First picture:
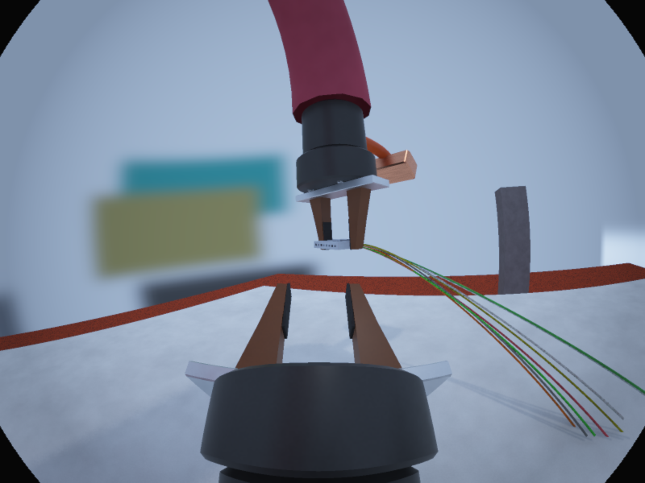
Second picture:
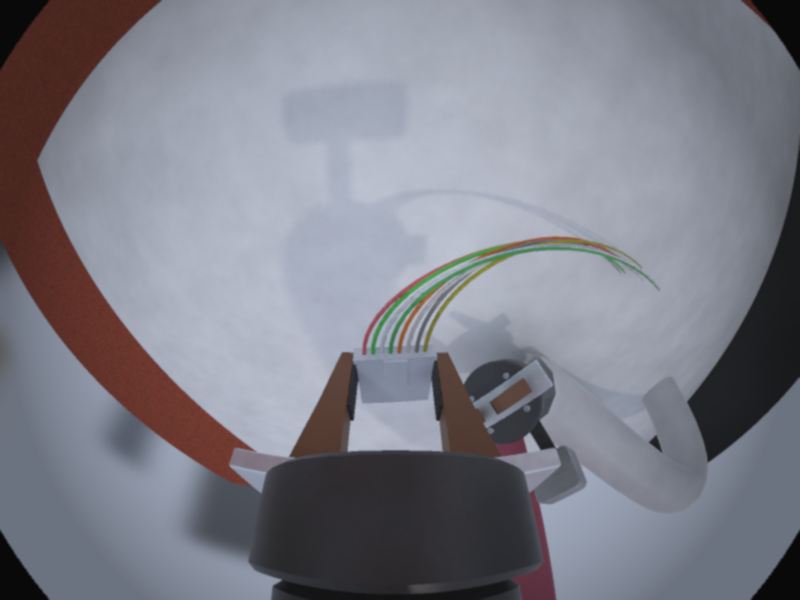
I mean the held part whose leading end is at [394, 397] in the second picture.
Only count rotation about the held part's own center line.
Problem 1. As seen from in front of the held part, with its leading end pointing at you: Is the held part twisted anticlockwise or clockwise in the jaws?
clockwise
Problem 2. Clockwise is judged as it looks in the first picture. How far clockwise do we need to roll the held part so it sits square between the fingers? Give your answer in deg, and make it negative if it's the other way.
-4
